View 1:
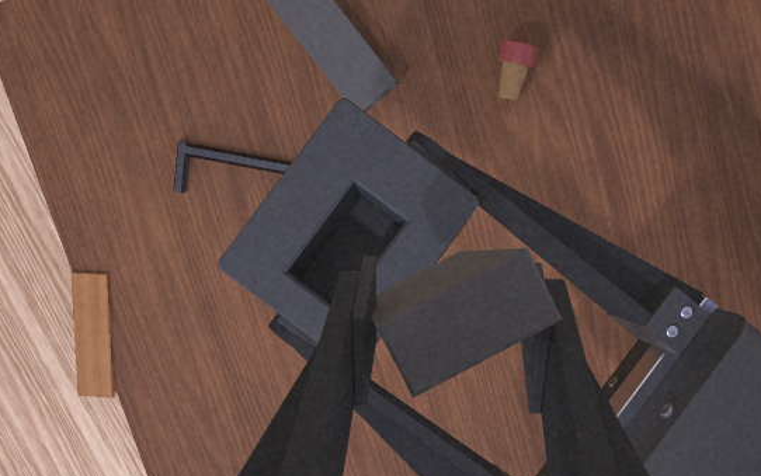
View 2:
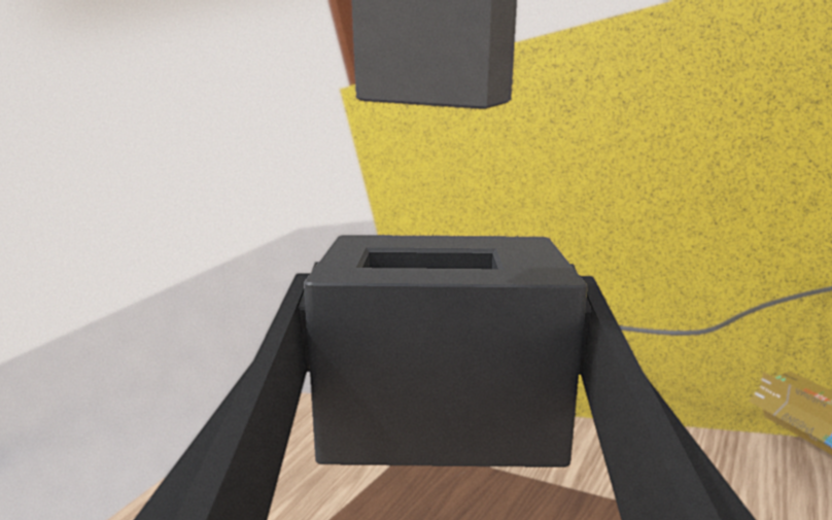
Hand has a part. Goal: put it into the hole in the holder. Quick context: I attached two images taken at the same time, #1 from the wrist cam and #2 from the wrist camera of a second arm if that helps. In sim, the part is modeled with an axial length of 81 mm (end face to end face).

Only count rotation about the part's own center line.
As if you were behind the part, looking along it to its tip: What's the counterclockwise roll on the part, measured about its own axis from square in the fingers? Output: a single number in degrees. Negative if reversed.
29.2
